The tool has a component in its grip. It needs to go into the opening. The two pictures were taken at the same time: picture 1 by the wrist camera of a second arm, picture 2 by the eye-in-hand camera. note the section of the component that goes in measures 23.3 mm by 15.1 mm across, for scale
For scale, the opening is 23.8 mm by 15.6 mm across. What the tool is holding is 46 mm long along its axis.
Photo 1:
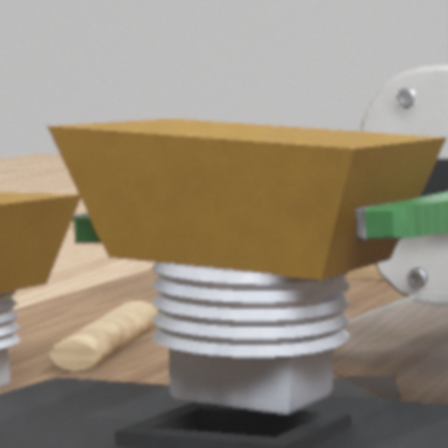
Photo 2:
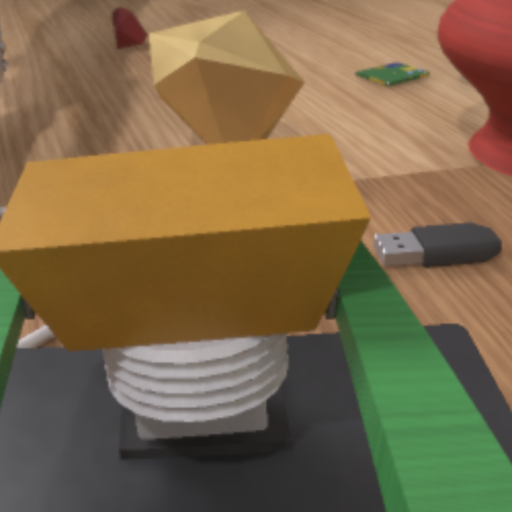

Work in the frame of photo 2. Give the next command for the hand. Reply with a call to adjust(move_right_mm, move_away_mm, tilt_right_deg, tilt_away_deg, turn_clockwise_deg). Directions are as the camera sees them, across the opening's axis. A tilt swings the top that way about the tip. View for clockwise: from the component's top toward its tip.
adjust(0.1, 5.4, 3, -1, -1)
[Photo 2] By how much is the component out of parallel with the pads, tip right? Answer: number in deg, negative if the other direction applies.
6
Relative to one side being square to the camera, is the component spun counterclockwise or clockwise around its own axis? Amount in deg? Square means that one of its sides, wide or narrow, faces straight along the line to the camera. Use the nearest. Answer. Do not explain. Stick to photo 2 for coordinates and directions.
clockwise, 3°
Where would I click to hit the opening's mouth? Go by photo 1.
[235, 422]
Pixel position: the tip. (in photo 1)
[251, 396]
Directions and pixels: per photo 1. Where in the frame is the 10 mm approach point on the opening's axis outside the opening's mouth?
[233, 365]
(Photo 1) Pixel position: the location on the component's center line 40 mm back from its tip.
[253, 167]
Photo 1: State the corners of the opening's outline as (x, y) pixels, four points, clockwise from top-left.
[149, 427], [199, 408], [319, 417], [275, 437]
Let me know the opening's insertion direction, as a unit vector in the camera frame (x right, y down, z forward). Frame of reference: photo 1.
[0.00, 0.99, 0.16]
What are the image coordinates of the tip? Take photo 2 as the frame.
[202, 410]
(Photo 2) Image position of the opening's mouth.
[202, 406]
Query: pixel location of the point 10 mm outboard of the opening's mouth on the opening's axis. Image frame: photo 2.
[201, 365]
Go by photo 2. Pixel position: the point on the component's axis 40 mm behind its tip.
[181, 219]
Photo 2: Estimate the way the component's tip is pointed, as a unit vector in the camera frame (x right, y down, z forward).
[0.10, 0.90, 0.42]
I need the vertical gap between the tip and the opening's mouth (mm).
3.3 mm
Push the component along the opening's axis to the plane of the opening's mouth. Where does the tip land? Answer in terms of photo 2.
[203, 423]
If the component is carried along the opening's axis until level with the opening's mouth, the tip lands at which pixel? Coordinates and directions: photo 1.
[252, 415]
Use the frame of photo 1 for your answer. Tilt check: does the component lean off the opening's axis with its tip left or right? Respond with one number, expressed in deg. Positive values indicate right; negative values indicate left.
-2
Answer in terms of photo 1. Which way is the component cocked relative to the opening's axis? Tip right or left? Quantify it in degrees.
left, 2°
